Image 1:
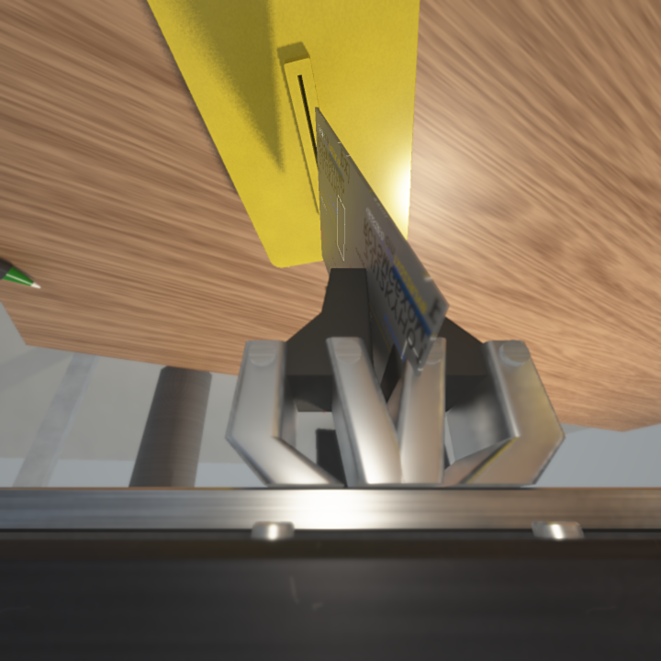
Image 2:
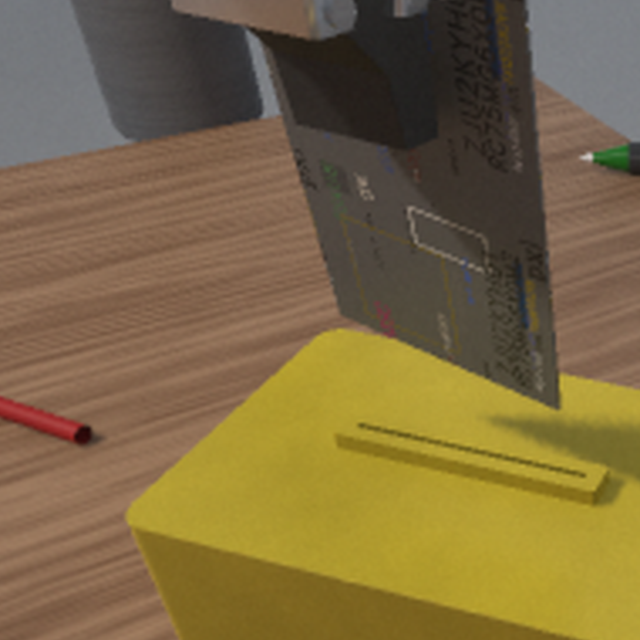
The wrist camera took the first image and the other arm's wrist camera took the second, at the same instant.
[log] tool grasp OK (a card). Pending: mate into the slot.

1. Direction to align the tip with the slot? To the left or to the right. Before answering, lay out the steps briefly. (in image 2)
Tip at (447, 361), slot at (469, 449)
Gap along the axis ≈ 22.8 mm
Pushed straight in, it lands at (461, 448)
Its miss has a component of 7.6 px to the left
Scale that way ≈ 4.71 px/mm
Offset = 7.6 / 4.71 = 1.6 mm
Answer: right
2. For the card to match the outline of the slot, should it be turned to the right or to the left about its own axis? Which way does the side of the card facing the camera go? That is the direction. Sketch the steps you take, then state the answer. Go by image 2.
Across its tip, its midline runs from (347, 316) to (554, 407)
Matched to the slot, that would run from (334, 330) to (564, 393)
So it's rolled about 10° to the left
Answer: right
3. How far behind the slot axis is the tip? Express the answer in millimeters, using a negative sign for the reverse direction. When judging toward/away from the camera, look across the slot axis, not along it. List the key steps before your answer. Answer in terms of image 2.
Image 2: tip at (447, 361), slot at (469, 449)
Image 1: tip at (320, 194), slot at (316, 157)
Let g be the gap along the axis, d the offset away from image 2's camera, and s the offset to the right in image 2
s ≈ -1.6 mm
In image 2 it looks 18.5 mm out along the axis: 0.79 g + 0.62 d = 18.5
In image 1 it looks 0.3 mm across the axis (right is positive): -0.76 d - 0.65 s = 0.3
Solving: g = 22.7 mm, d = 1.0 mm
Answer: 1.0
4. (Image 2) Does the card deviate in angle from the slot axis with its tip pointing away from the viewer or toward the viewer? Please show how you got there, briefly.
Tip at (447, 361)
30 mm back along its center line: (425, 244)
If it were straight, that would be at (427, 227)
The difference has a component of 14.6 px toward the viewer
At about 2.54 px/mm, that's 14.6 / 2.54 = 5.7 mm
Its rear end leans asin(5.7 / 30) = 11° that way, so its tip points away from the viewer
Answer: away
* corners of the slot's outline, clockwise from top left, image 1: (297, 78), (302, 77), (330, 212), (326, 213)
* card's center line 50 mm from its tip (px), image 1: (356, 282)
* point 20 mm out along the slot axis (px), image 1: (318, 185)
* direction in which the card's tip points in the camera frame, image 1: [-0.22, -0.75, 0.62]
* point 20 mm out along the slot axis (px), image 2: (458, 374)
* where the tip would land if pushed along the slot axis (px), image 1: (317, 162)
